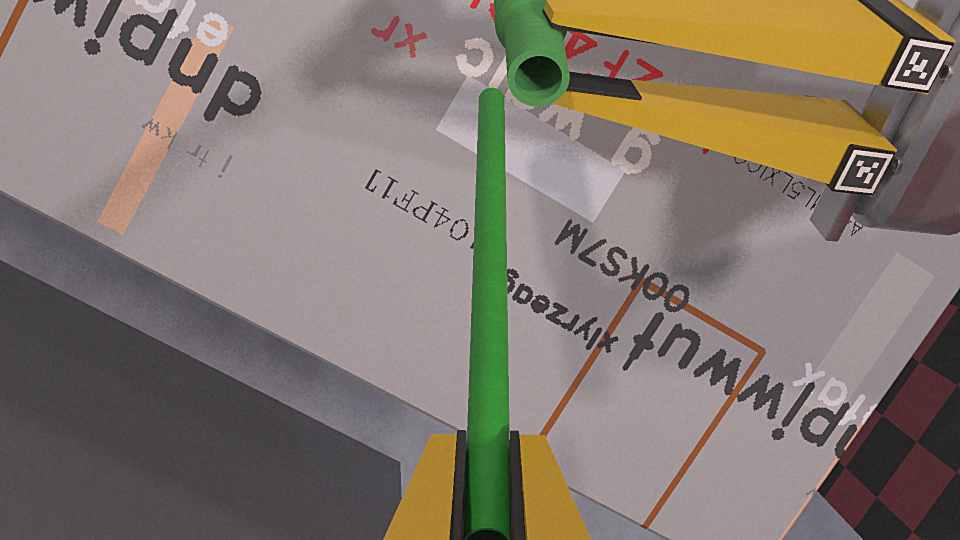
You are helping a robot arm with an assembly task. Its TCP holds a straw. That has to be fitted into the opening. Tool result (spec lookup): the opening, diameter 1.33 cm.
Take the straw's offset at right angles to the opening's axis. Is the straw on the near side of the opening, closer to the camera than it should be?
Yes
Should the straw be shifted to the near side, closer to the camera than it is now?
No
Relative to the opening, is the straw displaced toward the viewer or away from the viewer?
Toward the viewer
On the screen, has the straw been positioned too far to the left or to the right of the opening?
It has been positioned too far to the left.
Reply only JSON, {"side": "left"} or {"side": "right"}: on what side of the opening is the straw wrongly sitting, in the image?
{"side": "left"}
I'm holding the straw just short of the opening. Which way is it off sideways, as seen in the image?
Left.
